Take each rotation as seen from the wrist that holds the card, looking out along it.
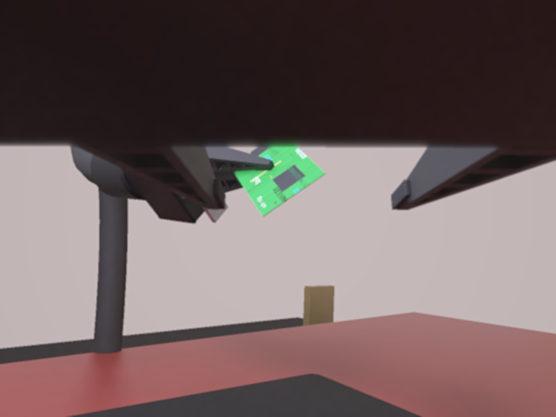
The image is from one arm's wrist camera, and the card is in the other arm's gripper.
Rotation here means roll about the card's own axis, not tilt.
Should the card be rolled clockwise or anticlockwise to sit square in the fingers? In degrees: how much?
anticlockwise, 3.9°
